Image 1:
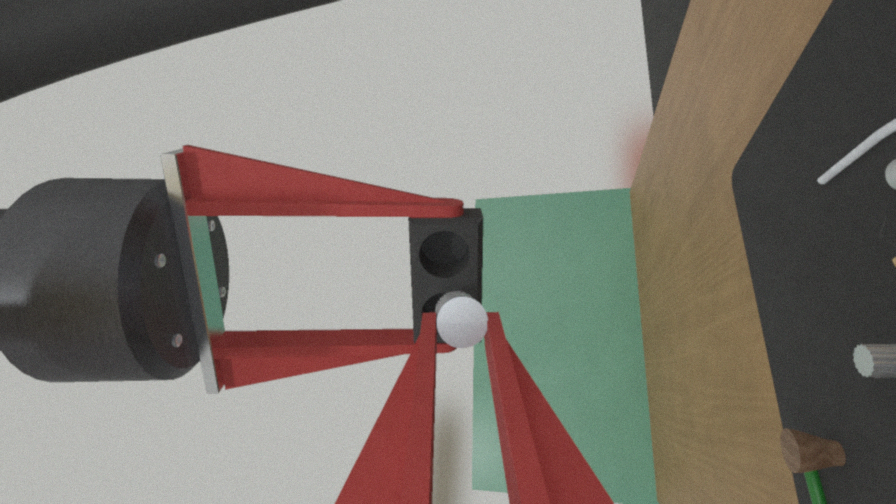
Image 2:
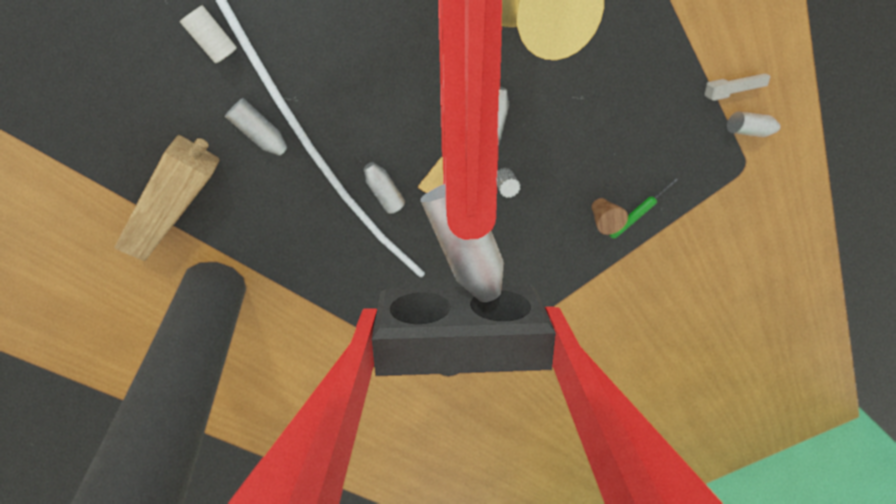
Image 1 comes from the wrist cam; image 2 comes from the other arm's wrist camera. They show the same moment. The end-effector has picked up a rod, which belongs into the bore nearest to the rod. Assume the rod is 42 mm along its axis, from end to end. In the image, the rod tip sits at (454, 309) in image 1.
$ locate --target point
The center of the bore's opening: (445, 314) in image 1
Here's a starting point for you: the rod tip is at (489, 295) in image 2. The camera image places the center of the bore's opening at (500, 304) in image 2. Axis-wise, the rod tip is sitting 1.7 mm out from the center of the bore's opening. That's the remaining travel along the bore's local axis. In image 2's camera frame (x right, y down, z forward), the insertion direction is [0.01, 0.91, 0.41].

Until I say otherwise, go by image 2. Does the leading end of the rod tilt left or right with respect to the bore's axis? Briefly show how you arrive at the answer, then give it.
Leading end at (489, 295)
20 mm back along its center line: (469, 246)
If it were straight, that would be at (491, 243)
The difference has a component of 22.0 px left
At about 2.94 px/mm, that's 22.0 / 2.94 = 7.5 mm
Its back end leans asin(7.5 / 20) = 22° that way, so its leading end points right
Answer: right
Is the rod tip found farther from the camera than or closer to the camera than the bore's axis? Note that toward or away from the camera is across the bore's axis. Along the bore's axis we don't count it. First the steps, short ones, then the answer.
Image 2: leading end at (489, 295), bore at (500, 304)
Image 1: leading end at (454, 309), bore at (445, 314)
Let g be the gap along the axis, d the offset away from image 2's camera, and s the offset to the right in image 2
s ≈ -3.8 mm
In image 2 it looks 3.3 mm out along the axis: 0.86 g + 0.51 d + 0.01 s = 3.3
In image 1 it looks 4.1 mm across the axis (right is positive): 0.99 d - 0.15 s = 4.1
Solving: g = 1.8 mm, d = 3.6 mm
Answer: farther
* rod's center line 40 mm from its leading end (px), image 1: (462, 321)
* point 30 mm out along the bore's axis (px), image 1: (445, 352)
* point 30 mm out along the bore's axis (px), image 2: (504, 224)
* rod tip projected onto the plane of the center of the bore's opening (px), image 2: (489, 299)
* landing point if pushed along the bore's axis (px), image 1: (454, 307)
